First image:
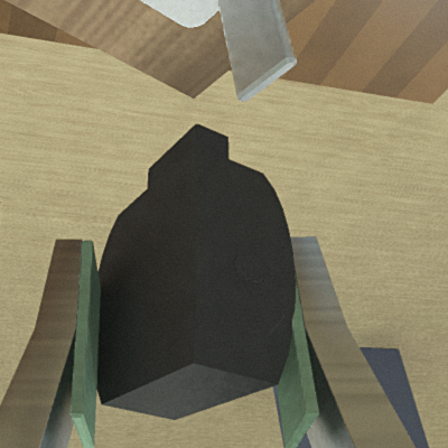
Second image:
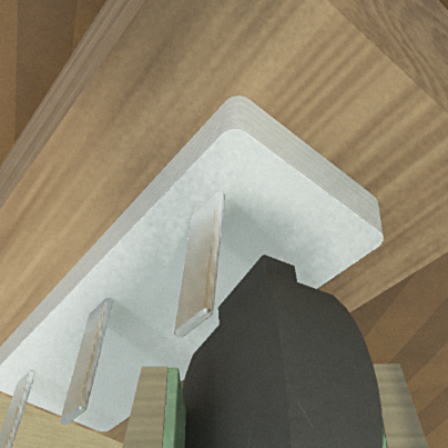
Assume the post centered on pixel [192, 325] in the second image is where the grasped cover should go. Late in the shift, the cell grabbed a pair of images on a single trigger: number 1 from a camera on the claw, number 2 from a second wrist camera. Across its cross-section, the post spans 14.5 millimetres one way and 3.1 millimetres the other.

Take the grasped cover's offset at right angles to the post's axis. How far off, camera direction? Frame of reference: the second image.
19.1 mm too close to the camera.

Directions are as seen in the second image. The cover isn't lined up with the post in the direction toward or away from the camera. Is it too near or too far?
Too near

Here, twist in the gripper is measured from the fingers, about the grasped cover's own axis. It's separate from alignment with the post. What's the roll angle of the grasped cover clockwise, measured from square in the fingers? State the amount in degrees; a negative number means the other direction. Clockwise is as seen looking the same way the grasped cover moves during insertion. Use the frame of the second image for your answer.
31

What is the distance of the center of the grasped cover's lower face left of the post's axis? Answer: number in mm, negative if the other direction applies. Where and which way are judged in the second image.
-13.7

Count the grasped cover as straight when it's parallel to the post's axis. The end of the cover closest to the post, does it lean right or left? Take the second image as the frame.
It leans left.

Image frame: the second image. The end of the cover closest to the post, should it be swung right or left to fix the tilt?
It should be swung right.

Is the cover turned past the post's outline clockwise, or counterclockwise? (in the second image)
counterclockwise

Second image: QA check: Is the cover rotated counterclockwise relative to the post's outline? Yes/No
Yes
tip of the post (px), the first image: (266, 82)
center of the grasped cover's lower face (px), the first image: (186, 153)
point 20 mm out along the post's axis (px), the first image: (287, 166)
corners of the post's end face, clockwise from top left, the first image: (240, 99), (289, 61), (294, 65), (245, 102)
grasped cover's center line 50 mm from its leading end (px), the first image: (183, 389)
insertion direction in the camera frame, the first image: [-0.06, -0.82, 0.58]
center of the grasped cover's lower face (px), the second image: (255, 287)
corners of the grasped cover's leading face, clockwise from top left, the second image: (263, 252), (295, 265), (247, 317), (216, 307)
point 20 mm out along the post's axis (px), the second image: (184, 395)
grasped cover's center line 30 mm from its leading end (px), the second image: (268, 406)
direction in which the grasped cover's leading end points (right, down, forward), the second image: [-0.05, -0.76, 0.65]
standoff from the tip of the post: 2.6 mm
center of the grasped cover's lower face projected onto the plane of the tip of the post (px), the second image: (255, 278)
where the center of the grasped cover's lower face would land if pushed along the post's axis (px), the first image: (185, 143)

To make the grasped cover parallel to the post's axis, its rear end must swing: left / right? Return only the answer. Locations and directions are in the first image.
right

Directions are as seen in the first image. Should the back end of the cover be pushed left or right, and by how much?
Right, 6°
